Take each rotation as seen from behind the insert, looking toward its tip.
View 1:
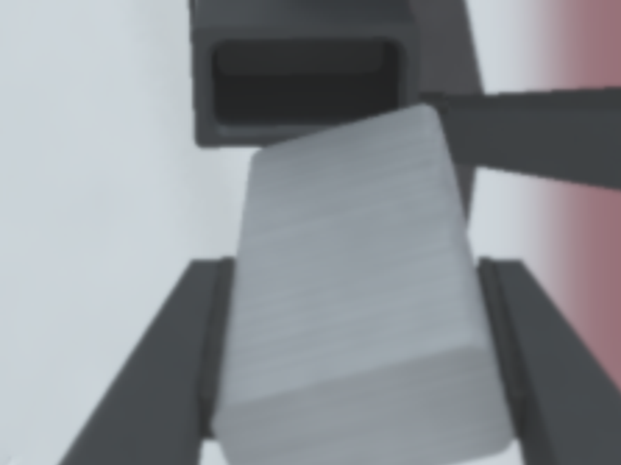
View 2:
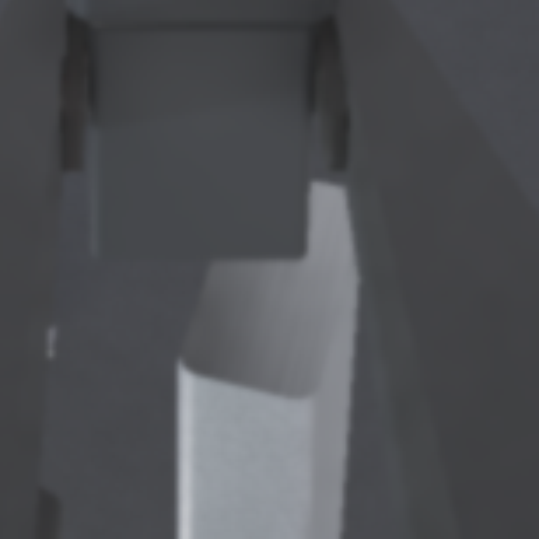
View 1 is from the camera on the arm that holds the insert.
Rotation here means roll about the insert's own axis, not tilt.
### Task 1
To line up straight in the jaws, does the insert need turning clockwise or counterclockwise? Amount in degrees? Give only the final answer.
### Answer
clockwise, 16.9°
